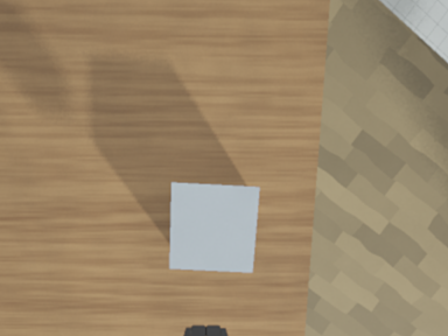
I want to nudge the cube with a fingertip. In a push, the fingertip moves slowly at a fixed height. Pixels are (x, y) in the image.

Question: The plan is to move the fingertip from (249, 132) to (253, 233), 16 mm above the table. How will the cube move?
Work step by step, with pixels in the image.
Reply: In the image, it goes mostly down.
The center of mass is at (212, 225).
The push's line passes right of the center of mass.
Pushing down, right of the center of mass, turns it clockwise.
Answer: It slides, and turns clockwise by about 50° (seen from above).
